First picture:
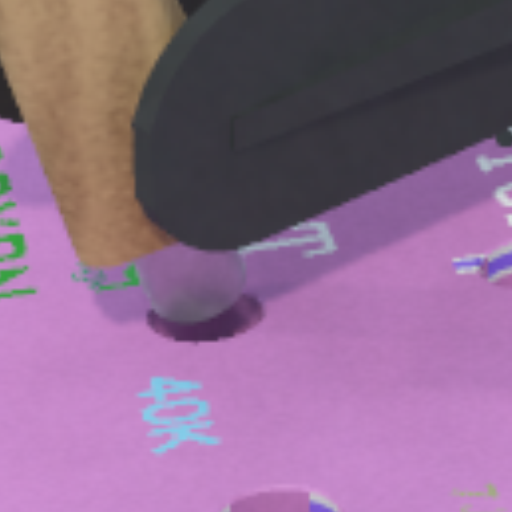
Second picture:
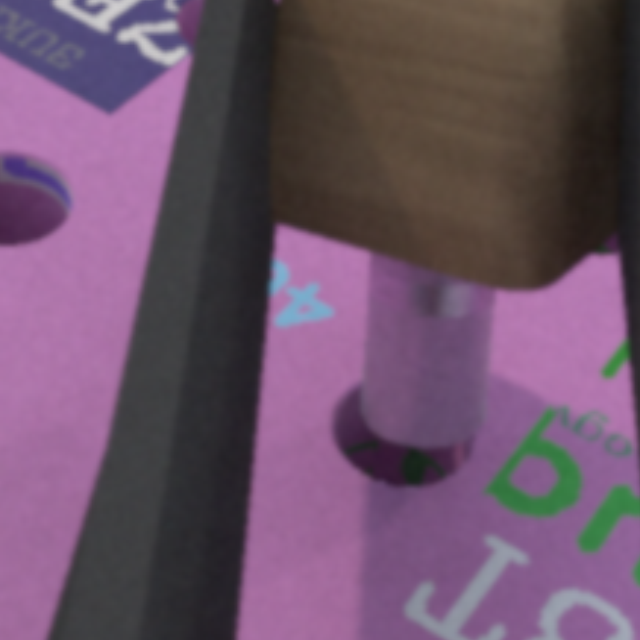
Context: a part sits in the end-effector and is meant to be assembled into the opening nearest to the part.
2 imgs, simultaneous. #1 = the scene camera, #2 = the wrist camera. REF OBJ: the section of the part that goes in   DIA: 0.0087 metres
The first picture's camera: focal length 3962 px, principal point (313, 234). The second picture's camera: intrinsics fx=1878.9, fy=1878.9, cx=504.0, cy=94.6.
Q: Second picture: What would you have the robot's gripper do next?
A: Swing the part's upper end 8.2° right and 19.0° towards the camera, pivoting on its lower end. Move the part 1.2 mm left. Then guide it straight in.
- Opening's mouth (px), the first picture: (206, 313)
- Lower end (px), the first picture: (199, 287)
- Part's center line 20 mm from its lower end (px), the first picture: (127, 120)
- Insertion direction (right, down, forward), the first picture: [0.08, 0.89, 0.44]
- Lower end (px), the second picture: (423, 416)
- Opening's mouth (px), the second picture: (402, 428)
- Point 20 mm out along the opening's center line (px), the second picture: (449, 227)
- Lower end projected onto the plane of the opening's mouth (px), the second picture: (418, 434)
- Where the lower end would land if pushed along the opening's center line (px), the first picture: (201, 308)
